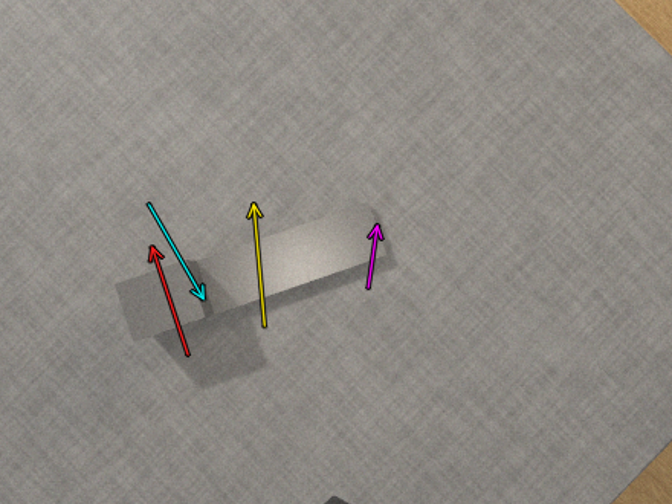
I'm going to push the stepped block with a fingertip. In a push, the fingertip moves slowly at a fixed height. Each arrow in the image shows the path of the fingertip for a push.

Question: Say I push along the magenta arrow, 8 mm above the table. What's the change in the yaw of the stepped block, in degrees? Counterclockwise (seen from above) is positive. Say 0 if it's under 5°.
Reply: 11
